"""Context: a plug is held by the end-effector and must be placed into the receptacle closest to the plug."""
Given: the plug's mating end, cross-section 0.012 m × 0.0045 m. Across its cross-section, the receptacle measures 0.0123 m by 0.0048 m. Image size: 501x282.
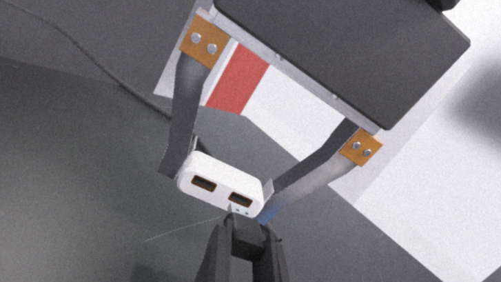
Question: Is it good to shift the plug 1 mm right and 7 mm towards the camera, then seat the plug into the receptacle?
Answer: No. That move goes the wrong way. Swing the plug's back end 4° left, pivoting on its tip. Shift the plug 1 mm right and 7 mm away from the camera. Then slide it straight in.
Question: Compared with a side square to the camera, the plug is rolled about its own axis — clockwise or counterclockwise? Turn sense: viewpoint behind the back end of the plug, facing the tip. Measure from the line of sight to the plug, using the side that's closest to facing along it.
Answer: Clockwise
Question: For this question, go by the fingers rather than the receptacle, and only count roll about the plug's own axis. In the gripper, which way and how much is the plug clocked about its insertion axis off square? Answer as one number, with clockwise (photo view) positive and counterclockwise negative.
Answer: 6°
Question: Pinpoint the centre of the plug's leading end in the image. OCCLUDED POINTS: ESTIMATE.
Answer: [239, 208]
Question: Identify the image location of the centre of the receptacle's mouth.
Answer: [240, 199]
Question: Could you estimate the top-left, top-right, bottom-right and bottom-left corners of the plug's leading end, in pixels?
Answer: [230, 201], [251, 208], [246, 215], [226, 207]
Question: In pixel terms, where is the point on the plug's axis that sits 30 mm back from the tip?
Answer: [245, 247]
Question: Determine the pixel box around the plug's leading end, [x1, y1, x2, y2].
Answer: [226, 201, 251, 215]
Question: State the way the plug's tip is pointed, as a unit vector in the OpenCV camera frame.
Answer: [-0.11, -0.57, 0.82]
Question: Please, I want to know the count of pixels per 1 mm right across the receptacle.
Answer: 1.7
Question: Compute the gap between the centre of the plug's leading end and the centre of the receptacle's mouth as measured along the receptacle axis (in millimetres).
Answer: 18 mm
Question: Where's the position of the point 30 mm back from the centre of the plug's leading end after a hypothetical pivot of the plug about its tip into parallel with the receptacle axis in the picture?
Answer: [240, 247]
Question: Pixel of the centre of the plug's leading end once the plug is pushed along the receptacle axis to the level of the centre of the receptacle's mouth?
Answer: [238, 190]
